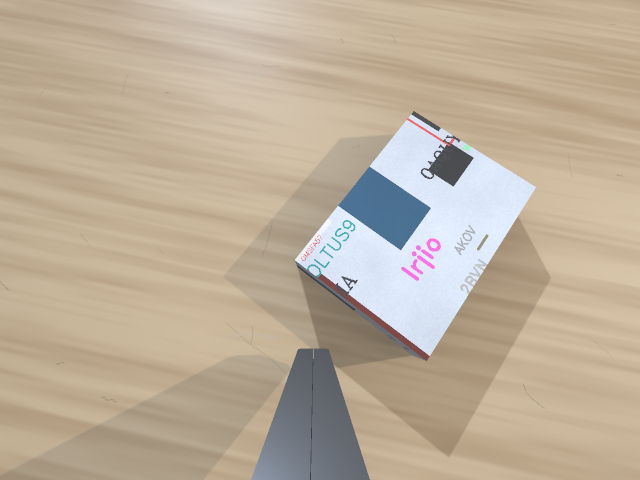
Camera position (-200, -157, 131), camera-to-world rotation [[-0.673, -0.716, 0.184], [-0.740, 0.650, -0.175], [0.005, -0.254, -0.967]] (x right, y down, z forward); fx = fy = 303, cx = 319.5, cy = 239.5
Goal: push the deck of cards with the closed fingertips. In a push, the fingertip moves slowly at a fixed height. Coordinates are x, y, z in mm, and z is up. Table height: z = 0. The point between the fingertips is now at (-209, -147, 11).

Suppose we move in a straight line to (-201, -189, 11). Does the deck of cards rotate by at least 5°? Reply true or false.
false

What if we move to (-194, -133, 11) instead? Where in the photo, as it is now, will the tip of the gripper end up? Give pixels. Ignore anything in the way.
(260, 349)
